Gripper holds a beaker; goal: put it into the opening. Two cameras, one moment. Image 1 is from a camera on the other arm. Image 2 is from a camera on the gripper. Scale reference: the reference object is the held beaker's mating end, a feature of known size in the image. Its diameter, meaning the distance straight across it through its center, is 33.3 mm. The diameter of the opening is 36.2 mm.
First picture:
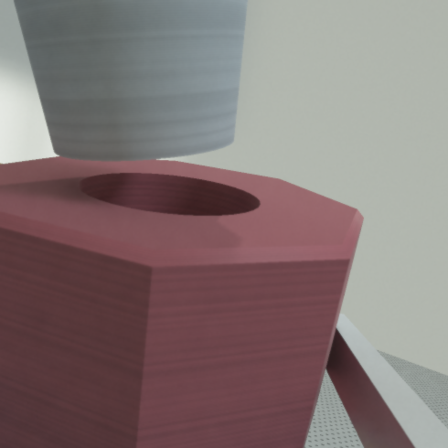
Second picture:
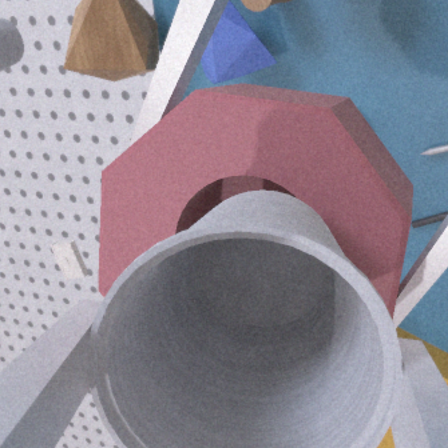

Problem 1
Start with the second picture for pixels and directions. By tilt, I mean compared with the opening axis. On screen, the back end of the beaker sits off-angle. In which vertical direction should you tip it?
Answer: Up

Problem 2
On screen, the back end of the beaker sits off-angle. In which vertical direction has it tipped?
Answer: Down

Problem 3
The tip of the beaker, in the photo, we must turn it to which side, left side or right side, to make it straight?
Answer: right

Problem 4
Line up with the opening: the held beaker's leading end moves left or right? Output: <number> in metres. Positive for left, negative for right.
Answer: 0.0063
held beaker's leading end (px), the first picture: (144, 143)
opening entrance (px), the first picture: (170, 191)
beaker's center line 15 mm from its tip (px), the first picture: (137, 55)
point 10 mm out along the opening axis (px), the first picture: (175, 139)
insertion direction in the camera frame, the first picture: [-0.11, 0.92, 0.37]
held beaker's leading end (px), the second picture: (263, 262)
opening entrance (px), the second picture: (246, 250)
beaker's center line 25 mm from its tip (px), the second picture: (256, 301)
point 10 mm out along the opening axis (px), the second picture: (235, 261)
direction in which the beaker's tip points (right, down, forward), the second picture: [0.04, -0.35, 0.94]
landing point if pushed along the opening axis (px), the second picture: (271, 251)
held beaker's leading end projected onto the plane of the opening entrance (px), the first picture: (141, 191)

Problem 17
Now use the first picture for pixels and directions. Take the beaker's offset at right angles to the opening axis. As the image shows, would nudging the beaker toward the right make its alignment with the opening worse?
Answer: No

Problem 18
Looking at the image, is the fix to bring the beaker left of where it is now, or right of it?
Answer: The fix is to bring it right.
